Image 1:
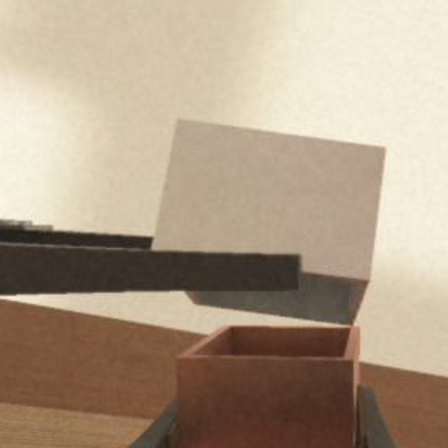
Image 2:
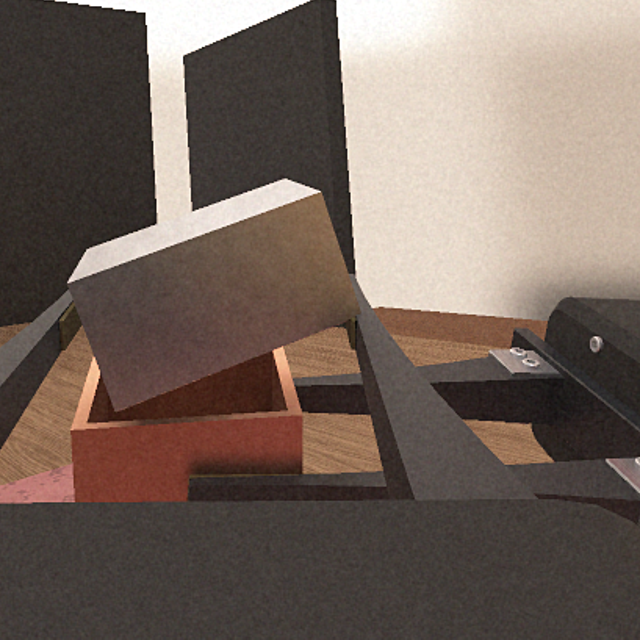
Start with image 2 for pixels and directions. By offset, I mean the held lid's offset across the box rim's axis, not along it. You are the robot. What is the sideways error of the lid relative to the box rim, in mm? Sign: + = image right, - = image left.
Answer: +10.8 mm

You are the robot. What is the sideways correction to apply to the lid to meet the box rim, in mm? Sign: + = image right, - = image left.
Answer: -10.8 mm

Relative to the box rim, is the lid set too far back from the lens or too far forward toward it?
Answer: Too far forward toward the lens, 1.3 mm.

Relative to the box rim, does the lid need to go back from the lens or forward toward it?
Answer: Back from the lens, 1.3 mm.

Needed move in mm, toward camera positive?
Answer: -1.3 mm

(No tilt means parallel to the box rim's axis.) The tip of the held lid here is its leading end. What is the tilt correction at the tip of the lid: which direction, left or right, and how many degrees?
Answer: Left, 18°

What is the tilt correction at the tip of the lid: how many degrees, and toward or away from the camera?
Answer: 6° away from the camera

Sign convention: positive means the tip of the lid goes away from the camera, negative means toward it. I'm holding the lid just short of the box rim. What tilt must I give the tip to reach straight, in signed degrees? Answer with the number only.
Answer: 6
